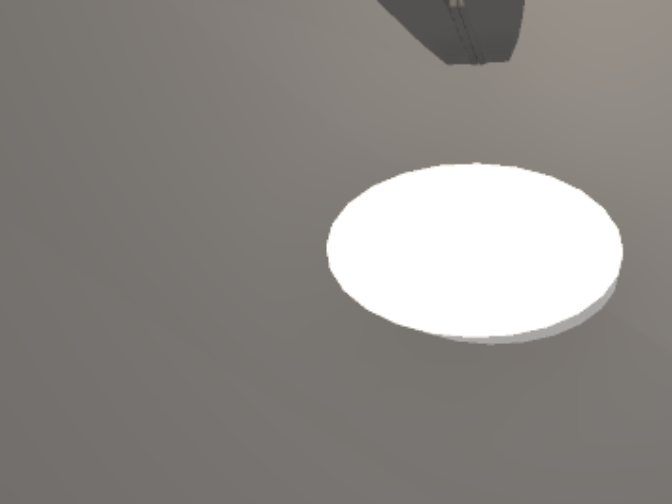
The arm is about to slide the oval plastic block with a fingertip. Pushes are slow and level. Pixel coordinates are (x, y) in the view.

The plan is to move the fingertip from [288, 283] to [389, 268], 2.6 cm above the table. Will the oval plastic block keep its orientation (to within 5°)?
Yes

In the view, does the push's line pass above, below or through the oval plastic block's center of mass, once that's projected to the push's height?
Through it

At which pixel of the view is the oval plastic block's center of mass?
[484, 260]

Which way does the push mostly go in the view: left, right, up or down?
right
